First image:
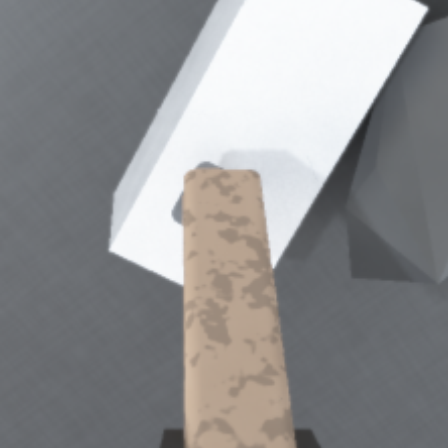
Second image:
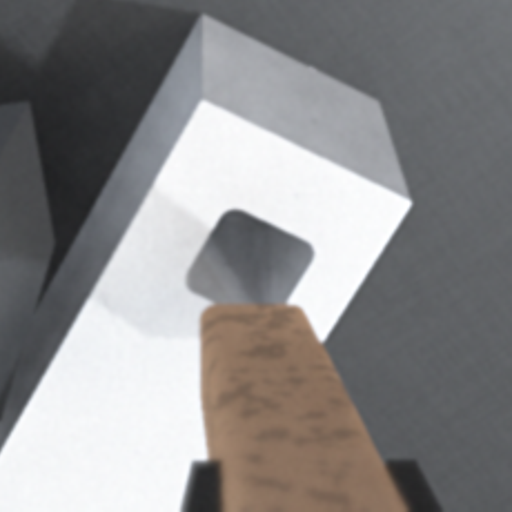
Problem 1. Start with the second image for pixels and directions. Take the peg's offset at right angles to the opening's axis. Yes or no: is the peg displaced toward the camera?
No
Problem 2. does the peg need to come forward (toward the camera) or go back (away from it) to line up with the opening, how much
forward, 6.0 mm
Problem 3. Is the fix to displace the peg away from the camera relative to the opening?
No
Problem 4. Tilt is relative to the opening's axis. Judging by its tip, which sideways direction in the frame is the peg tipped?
Left
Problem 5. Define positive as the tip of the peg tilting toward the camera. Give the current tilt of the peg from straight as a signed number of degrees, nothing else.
-19
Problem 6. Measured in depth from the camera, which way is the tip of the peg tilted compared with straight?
Away from the camera
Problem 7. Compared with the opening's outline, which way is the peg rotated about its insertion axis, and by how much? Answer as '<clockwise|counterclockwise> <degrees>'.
counterclockwise 28
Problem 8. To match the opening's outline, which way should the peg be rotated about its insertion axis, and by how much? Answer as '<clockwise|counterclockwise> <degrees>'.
clockwise 28
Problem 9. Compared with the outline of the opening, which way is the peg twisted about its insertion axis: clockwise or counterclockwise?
It's twisted counterclockwise.
